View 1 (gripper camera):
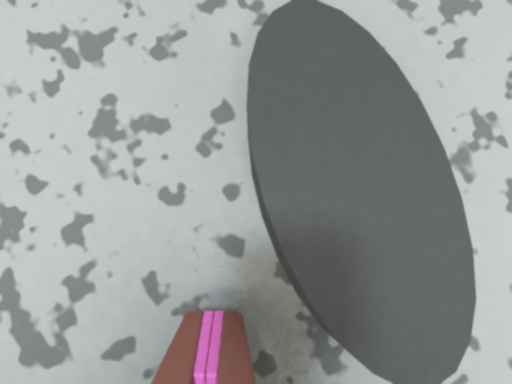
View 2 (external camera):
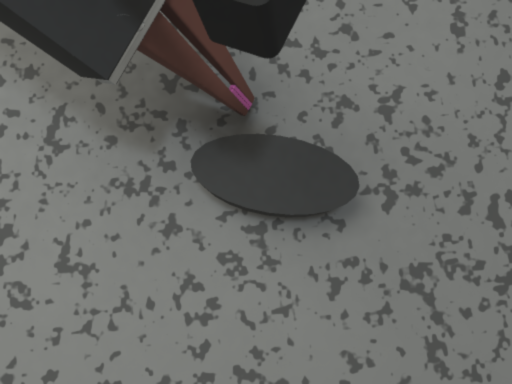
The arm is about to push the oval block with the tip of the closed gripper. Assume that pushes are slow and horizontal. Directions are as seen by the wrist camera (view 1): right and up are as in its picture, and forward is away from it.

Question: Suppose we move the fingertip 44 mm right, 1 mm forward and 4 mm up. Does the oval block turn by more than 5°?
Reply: Yes.
